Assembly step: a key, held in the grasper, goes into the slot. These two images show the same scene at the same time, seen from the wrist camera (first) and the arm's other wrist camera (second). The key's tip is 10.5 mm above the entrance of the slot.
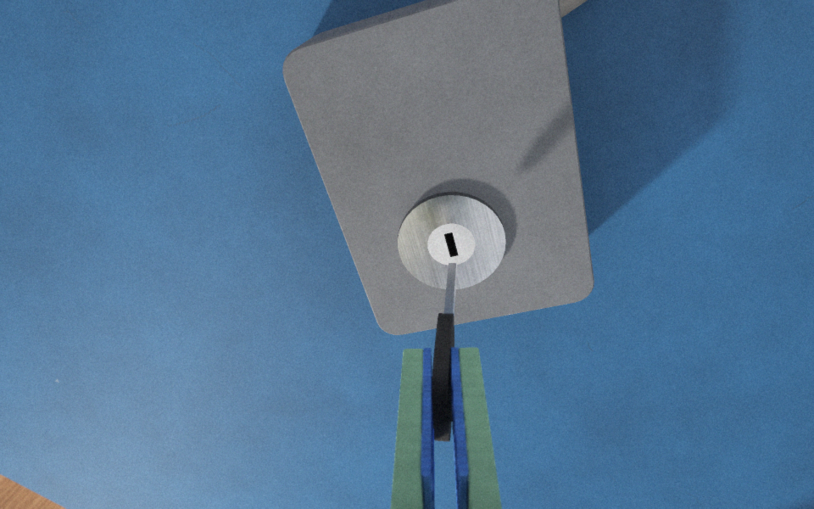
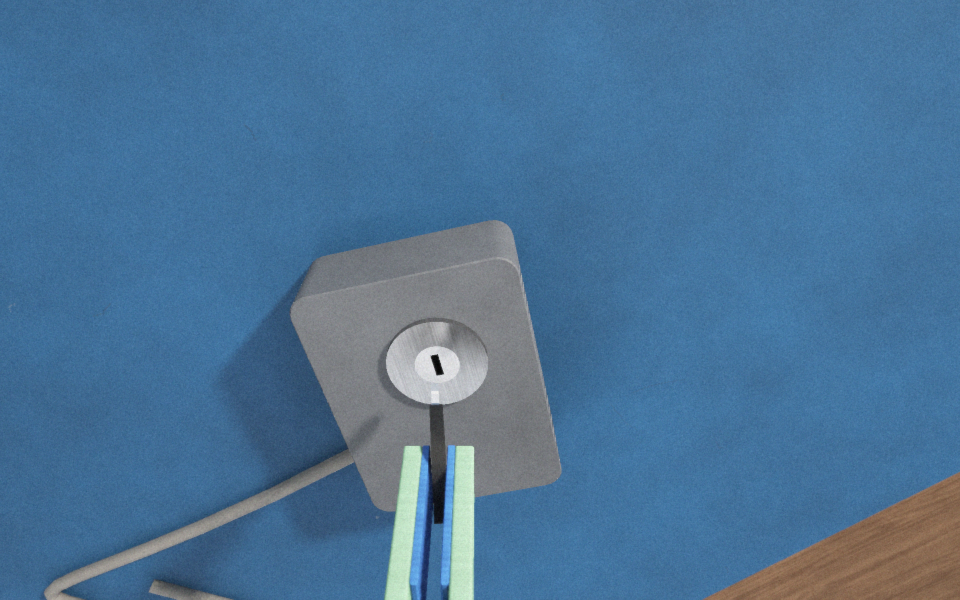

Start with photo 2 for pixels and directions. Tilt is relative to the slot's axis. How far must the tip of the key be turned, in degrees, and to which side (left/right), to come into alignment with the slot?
3 degrees, right

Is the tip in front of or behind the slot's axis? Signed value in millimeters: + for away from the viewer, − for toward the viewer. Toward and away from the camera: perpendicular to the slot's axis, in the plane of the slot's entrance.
-0.4

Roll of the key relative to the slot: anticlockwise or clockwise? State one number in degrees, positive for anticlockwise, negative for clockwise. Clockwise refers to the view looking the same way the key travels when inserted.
-13

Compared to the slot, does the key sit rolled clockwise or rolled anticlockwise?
clockwise

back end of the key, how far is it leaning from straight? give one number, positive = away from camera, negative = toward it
-10°

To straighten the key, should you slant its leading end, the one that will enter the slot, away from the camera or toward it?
toward
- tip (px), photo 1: [453, 266]
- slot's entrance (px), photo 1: [451, 244]
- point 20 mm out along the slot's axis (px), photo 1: [452, 284]
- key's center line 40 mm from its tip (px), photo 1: [442, 396]
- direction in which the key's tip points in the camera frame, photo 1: [0.12, -0.63, 0.76]
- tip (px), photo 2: [434, 386]
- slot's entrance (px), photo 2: [437, 365]
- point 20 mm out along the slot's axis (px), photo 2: [434, 410]
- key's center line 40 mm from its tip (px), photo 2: [439, 476]
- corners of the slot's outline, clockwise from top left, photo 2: [430, 355], [437, 353], [444, 374], [436, 375]
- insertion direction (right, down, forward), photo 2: [-0.02, -0.50, 0.87]
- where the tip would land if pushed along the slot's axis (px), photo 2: [436, 363]
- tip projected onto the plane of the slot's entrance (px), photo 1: [452, 246]

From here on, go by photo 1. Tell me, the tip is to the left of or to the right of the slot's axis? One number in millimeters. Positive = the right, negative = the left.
0.3
